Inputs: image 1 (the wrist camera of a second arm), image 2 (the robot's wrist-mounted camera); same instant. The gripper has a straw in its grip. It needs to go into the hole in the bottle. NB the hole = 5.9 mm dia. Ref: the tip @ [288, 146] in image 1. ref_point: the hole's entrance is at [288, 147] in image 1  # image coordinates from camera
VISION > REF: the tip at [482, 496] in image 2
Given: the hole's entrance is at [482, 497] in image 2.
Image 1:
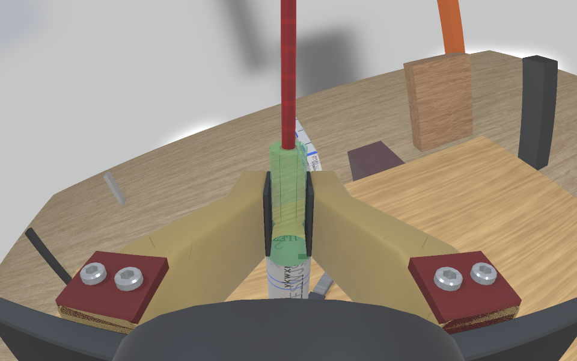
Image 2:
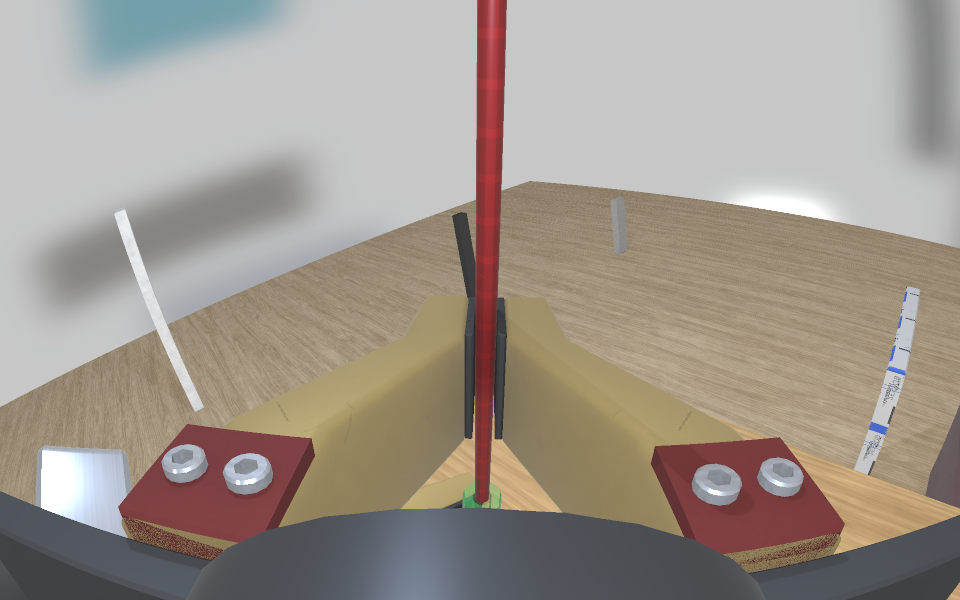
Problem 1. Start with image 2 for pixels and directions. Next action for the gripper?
It's lined up and straight, so guide it straight in.
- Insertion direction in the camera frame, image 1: [0.00, 0.86, 0.50]
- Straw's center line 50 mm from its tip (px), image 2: [484, 391]
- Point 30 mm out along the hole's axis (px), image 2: [483, 441]
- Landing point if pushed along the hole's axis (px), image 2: [482, 497]
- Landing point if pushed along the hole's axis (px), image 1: [288, 147]
